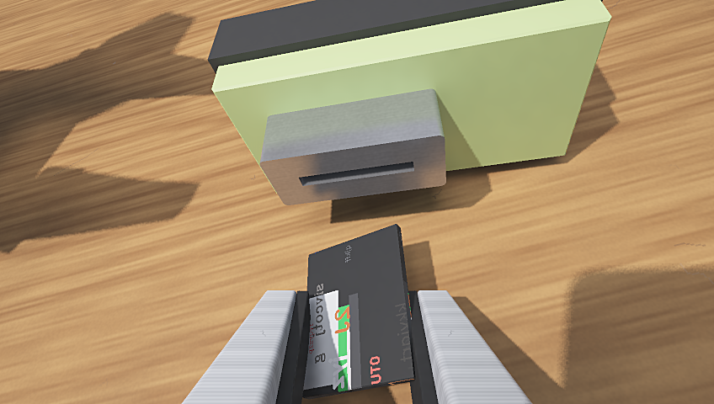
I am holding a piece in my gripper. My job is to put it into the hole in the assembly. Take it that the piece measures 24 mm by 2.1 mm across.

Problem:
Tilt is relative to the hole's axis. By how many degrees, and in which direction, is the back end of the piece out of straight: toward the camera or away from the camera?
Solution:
2°, toward the camera
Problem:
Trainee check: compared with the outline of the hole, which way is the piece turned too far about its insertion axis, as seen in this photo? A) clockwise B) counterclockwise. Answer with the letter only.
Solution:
B
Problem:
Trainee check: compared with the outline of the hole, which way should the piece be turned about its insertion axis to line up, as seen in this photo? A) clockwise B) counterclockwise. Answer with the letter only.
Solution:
A
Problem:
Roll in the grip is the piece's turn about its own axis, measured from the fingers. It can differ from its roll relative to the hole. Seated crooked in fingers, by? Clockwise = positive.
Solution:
-32°
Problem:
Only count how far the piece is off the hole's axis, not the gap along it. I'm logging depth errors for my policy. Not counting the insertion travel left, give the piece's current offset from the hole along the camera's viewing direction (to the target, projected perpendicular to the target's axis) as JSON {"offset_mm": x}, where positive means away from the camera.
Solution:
{"offset_mm": 14.0}
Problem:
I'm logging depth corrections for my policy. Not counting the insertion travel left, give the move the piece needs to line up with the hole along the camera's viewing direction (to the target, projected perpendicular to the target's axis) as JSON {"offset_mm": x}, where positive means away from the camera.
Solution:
{"offset_mm": -14.0}
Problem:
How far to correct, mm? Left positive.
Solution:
-0.9 mm
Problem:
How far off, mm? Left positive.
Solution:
0.9 mm
